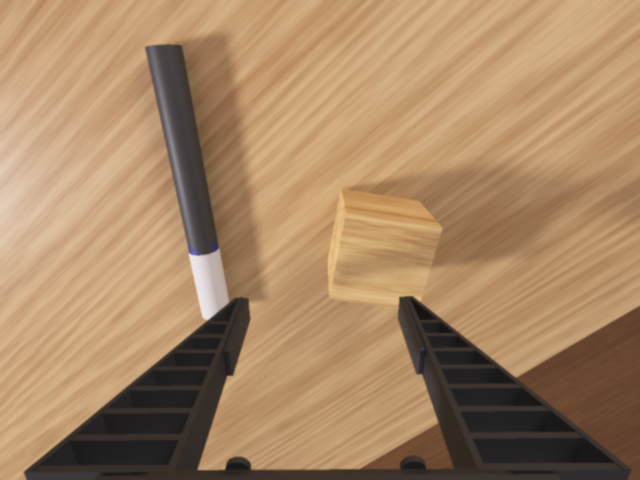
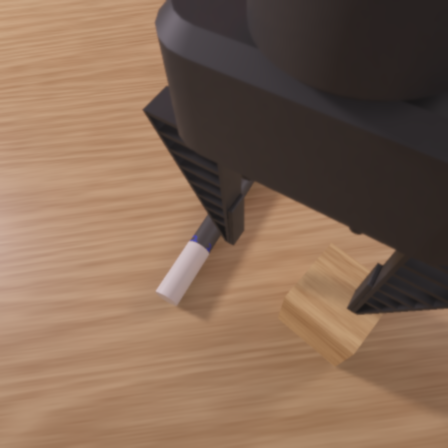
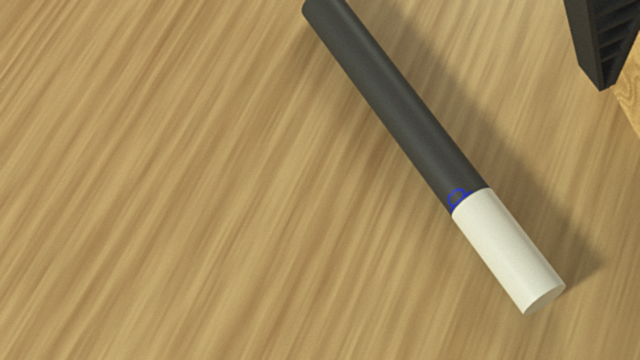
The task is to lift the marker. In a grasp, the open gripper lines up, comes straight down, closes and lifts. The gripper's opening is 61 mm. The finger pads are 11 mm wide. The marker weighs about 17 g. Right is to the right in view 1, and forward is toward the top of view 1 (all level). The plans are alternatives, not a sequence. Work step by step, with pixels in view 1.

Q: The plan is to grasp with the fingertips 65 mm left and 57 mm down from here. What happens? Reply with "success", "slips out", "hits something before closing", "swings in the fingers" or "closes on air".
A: Open fingertips: (150, 253) and (260, 251)
Their height above the table: 8 mm
Way in: clear.
The fingers overlap it by 8 mm from their tips.
Width at the pads: 16 mm
Once gripped, the pads press on it about 5° from head-on.
Weight: about 17 g
Center of mass: (193, 197), 31 mm horizontally from the middle of where it's gripped
The pads can hold that.
Answer: success

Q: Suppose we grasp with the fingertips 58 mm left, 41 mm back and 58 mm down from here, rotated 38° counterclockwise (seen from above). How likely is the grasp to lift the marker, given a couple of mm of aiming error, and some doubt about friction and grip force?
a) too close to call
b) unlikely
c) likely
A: Open fingertips: (188, 341) and (263, 286)
Their height above the table: 6 mm
Way in: clear.
The fingers overlap it by 10 mm from their tips.
They only catch its edge, so the first finger pushes it aside.
Answer: b

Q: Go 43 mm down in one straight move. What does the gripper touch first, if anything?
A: Path of the gripper's tip: (323, 308) to (323, 263)
Height above the table: 65 mm to 22 mm
After 22 mm, a finger hits the cube at (391, 272).
Answer: The cube

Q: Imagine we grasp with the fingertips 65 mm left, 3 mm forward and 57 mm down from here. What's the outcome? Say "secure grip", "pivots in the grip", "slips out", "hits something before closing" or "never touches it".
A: Open fingertips: (148, 248) and (259, 247)
Their height above the table: 8 mm
Way in: clear.
The fingers overlap it by 8 mm from their tips.
Width at the pads: 16 mm
Once gripped, the pads press on it about 5° from head-on.
Weight: about 17 g
Center of mass: (193, 197), 29 mm horizontally from the middle of where it's gripped
The pads can hold that.
Answer: secure grip

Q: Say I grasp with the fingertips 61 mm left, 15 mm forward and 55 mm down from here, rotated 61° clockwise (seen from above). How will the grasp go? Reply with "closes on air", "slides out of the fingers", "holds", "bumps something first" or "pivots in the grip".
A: Open fingertips: (174, 179) and (241, 272)
Their height above the table: 9 mm
Way in: a finger hits the marker at (177, 175).
Answer: bumps something first

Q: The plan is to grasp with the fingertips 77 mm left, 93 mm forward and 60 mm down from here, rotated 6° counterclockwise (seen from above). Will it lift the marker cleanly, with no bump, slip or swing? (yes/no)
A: Open fingertips: (97, 77) and (223, 59)
Their height above the table: 5 mm
Way in: clear.
The fingers overlap it by 11 mm from their tips.
Width at the pads: 15 mm
Once gripped, the pads press on it head-on.
Weight: about 17 g
Center of mass: (193, 197), 62 mm horizontally from the middle of where it's gripped
The pads can hold that.
Answer: yes

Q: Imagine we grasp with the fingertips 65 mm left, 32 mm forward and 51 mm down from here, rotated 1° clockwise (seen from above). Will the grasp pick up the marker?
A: Open fingertips: (135, 199) and (256, 200)
Their height above the table: 14 mm
Way in: clear.
The fingers overlap it by 3 mm from their tips.
They meet a corner or a slope.
That's too steep for friction to hold.
Answer: No.

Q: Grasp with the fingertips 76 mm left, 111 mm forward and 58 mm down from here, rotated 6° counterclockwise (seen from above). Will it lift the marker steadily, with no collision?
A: Open fingertips: (89, 33) and (221, 13)
Their height above the table: 7 mm
Way in: clear.
Between the pads: nothing. They close 4 mm to the side of it.
Answer: No.
